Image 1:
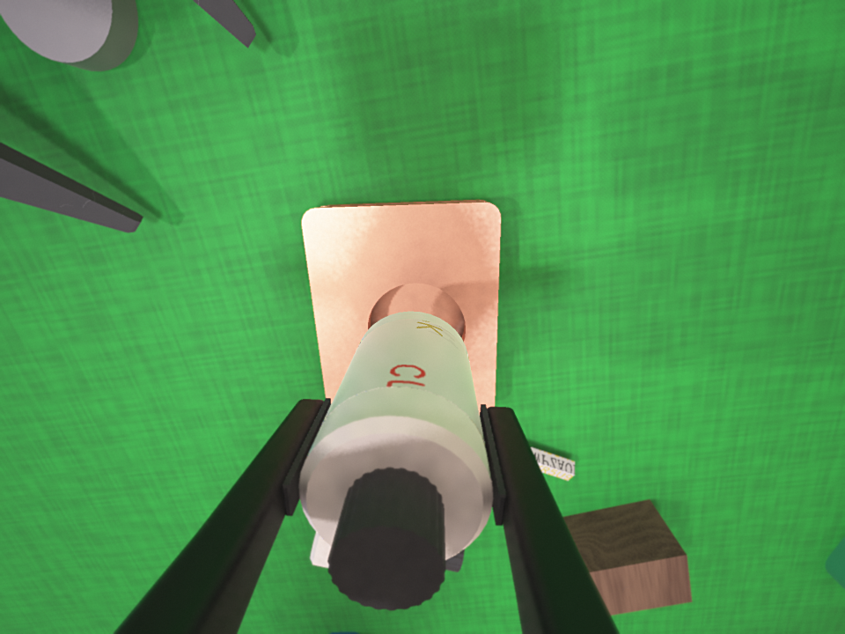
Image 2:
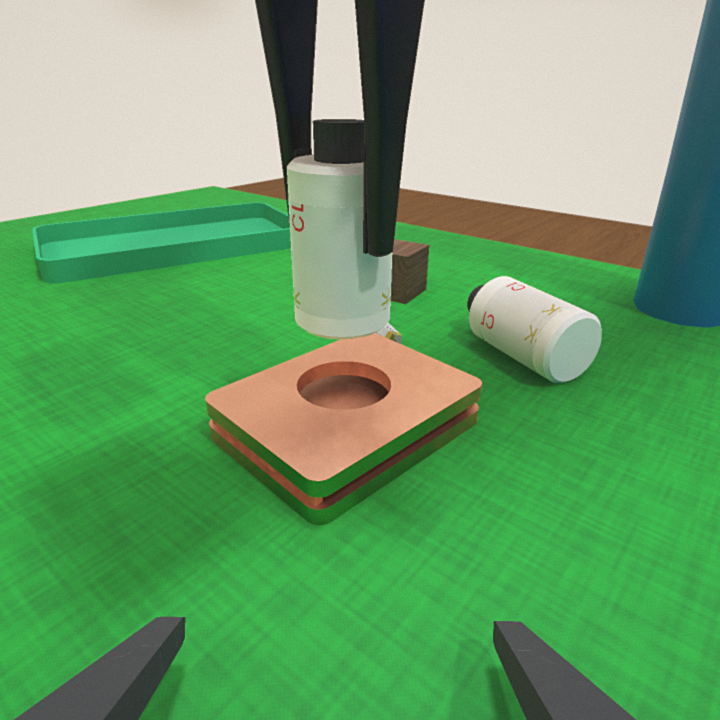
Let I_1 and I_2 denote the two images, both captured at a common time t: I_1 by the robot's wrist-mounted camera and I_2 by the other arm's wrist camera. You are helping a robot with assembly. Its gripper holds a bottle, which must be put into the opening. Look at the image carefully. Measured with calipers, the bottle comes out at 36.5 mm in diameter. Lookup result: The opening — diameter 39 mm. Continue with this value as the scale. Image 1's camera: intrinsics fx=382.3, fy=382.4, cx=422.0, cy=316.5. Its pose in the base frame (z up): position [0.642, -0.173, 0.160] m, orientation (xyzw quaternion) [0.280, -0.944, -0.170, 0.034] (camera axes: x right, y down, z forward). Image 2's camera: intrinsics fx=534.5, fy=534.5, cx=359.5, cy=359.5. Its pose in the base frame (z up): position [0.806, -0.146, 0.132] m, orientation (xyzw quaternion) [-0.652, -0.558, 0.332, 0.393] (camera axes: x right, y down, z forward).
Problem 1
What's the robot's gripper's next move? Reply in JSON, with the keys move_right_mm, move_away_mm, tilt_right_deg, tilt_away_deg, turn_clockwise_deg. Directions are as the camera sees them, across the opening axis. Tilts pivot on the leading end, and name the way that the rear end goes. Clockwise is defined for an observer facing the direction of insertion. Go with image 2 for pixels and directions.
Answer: {"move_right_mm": 0.3, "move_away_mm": 0.2, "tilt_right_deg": 0, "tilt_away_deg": 0, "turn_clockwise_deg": 0}
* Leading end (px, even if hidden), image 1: [412, 361]
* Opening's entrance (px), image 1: [416, 330]
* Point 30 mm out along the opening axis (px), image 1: [412, 365]
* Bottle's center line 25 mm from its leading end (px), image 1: [407, 404]
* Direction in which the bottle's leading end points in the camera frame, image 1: [0.03, -0.34, 0.94]
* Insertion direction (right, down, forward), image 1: [0.03, -0.34, 0.94]
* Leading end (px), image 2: [342, 321]
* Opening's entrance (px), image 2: [344, 383]
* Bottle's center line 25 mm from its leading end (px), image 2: [342, 258]
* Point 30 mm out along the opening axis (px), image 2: [343, 316]
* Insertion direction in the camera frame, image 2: [-0.01, 0.88, 0.47]
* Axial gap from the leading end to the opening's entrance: 28 mm
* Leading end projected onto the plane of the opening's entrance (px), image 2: [343, 383]
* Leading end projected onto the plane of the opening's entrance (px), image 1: [416, 329]

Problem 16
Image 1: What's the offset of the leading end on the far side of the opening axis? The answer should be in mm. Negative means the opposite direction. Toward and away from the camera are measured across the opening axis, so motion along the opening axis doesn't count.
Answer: 0
